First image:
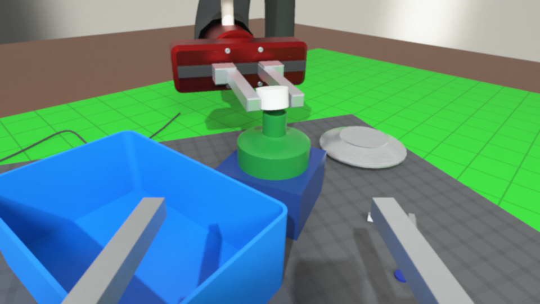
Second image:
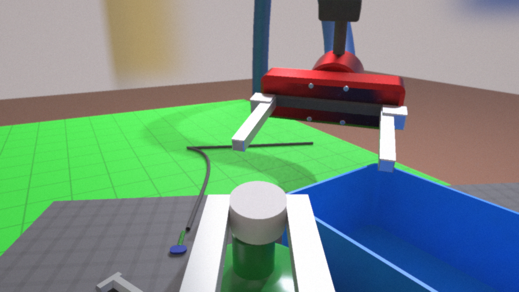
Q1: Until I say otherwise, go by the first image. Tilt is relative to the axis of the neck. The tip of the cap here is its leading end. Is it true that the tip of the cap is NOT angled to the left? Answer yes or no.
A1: yes
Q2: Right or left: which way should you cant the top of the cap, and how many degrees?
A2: Right, 5 degrees
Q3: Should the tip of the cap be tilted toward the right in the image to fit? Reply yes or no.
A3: no
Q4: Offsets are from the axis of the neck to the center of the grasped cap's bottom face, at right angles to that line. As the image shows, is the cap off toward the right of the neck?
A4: No
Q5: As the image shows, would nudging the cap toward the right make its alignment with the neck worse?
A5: No
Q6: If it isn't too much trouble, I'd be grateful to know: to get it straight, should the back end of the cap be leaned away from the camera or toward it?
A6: Toward
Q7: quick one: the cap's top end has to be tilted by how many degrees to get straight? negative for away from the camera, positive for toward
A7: +11°
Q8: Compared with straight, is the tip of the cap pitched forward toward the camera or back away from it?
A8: The tip is pitched forward toward the camera.
